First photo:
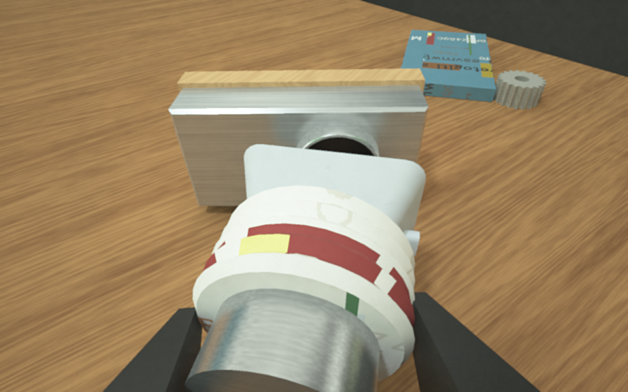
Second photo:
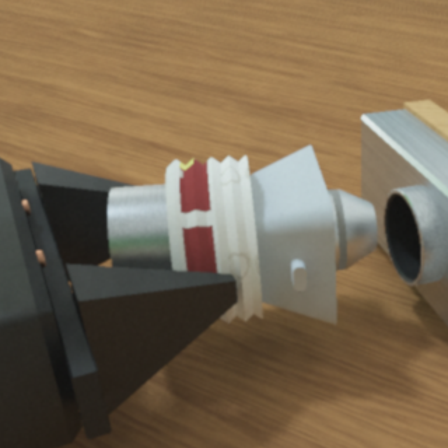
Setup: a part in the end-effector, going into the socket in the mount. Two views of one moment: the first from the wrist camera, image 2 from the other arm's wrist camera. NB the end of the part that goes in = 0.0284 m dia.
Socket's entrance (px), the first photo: [337, 171]
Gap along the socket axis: 11.8 mm
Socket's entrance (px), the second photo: [402, 238]
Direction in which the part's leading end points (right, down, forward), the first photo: [0.20, -0.64, 0.74]
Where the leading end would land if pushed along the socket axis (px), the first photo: [337, 157]
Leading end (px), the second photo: [372, 226]

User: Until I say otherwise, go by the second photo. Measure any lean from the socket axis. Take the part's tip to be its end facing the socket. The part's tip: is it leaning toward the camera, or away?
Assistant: toward

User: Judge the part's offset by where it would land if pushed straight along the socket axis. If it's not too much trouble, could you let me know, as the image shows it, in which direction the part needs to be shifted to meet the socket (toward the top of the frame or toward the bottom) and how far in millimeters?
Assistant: Toward the bottom of the frame, 6.0 mm

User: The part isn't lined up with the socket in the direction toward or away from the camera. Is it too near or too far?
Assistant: Too near
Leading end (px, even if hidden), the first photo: [338, 175]
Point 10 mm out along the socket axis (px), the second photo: [376, 242]
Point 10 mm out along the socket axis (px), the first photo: [337, 187]
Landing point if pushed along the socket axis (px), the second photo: [402, 221]
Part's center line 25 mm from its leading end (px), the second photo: [302, 233]

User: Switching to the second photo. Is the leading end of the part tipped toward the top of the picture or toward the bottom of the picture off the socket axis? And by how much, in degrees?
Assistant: 5° down

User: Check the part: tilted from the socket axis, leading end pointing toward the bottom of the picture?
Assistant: Yes
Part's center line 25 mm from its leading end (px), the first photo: [326, 221]

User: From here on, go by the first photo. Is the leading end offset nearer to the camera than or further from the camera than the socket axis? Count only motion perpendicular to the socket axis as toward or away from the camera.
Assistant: Nearer

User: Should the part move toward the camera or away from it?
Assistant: away
